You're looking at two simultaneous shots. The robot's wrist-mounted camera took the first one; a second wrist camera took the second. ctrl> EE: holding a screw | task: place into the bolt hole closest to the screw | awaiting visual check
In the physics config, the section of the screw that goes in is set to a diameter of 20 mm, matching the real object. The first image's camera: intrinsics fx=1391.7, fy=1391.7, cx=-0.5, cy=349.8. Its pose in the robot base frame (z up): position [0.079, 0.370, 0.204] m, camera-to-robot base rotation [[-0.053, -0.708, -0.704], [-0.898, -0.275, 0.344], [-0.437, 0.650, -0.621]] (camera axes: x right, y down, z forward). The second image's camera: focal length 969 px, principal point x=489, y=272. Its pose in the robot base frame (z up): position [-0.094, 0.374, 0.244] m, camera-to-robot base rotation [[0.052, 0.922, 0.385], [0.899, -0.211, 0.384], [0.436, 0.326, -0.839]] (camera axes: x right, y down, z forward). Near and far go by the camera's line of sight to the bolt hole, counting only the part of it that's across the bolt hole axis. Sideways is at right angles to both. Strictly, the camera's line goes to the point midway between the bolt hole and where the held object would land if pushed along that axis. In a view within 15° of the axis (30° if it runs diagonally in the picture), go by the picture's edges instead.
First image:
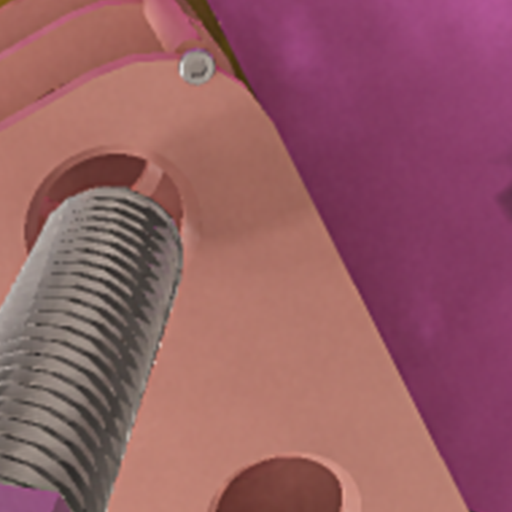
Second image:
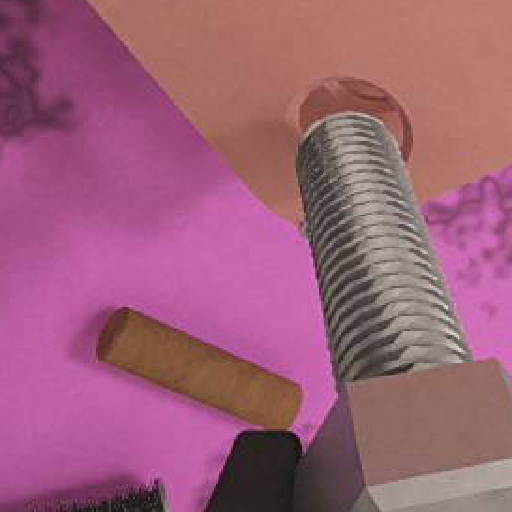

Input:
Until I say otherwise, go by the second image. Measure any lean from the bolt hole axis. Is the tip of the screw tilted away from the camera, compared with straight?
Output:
Yes
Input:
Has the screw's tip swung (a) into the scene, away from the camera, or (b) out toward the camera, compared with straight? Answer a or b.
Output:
a
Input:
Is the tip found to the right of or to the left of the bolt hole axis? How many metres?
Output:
0.001 m right
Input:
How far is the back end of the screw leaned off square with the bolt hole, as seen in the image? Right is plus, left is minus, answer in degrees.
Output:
16°
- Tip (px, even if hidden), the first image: x=113, y=250
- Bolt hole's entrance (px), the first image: x=113, y=229
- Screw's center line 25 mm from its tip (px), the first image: x=76, y=338
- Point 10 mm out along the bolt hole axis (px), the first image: x=122, y=258
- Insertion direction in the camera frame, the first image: [-0.06, -0.47, 0.88]
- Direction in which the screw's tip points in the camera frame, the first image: [0.25, -0.48, 0.84]
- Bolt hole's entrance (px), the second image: x=348, y=134
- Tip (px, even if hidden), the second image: x=346, y=155
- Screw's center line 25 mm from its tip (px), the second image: x=366, y=229
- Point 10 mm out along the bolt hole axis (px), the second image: x=339, y=162
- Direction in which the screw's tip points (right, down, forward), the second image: [-0.25, -0.59, 0.77]
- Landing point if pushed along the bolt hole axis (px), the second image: x=353, y=134
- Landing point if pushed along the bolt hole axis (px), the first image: x=107, y=228
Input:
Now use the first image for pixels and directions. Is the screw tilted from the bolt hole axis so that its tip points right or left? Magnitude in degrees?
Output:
17 deg right
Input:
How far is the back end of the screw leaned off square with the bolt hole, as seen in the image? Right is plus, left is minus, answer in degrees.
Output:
-17°
